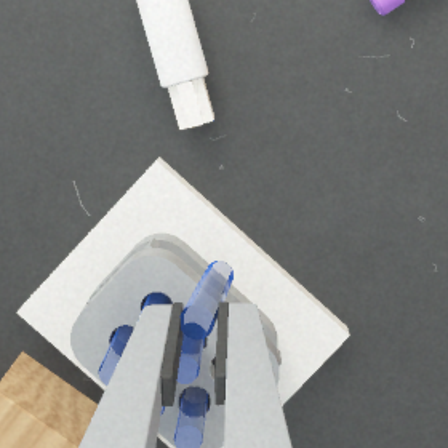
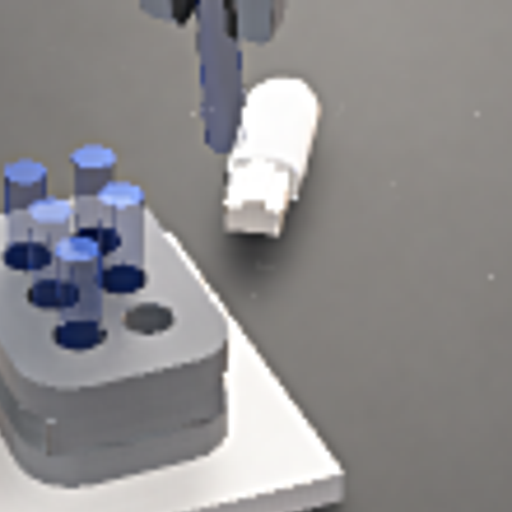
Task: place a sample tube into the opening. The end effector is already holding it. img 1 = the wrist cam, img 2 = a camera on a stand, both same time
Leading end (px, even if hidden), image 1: [220, 273]
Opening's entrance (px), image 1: [225, 369]
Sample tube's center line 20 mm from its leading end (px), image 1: [208, 298]
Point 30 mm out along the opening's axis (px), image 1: [220, 424]
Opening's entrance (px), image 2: [148, 318]
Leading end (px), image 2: [226, 144]
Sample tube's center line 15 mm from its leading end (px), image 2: [221, 75]
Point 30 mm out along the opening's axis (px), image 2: [148, 186]
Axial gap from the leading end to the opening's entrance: 18 mm
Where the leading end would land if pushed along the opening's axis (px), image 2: [224, 221]
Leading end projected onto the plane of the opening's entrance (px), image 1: [223, 252]

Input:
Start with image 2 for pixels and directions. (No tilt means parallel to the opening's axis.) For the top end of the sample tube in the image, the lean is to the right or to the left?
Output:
left

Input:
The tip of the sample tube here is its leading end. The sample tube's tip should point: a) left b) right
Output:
a

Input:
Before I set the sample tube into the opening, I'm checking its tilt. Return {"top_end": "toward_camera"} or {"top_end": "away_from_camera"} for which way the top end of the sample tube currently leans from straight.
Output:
{"top_end": "away_from_camera"}

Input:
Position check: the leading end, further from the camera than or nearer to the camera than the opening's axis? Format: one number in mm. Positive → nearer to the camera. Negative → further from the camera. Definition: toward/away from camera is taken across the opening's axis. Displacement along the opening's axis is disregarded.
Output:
-34

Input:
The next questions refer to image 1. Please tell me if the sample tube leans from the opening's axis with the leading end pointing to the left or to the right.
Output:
Right

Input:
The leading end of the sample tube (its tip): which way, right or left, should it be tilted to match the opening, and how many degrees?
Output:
Left, 5.8°
